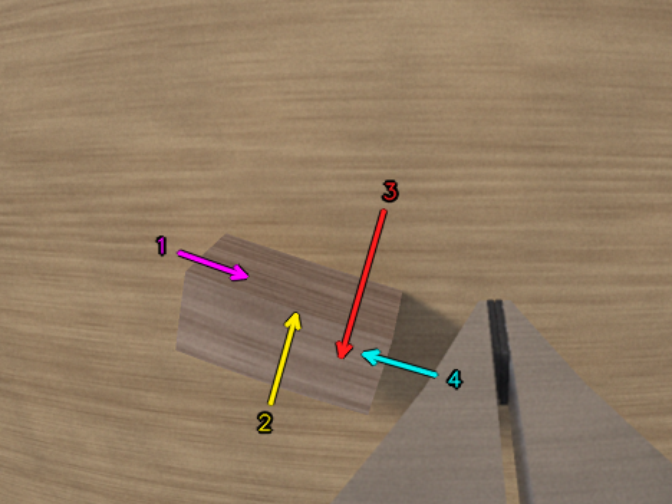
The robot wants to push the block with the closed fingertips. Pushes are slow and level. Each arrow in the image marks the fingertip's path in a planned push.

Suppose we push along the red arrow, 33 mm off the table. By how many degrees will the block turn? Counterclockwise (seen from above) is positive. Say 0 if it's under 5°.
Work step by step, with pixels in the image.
The push goes from (383, 211) to (341, 355).
In the image, it goes mostly down.
The center of mass is at (291, 320). Projected to the push's height, it's at (285, 331).
The push's line passes right of the center of mass.
Pushing down, right of the center of mass, turns it clockwise.
Answer: -34
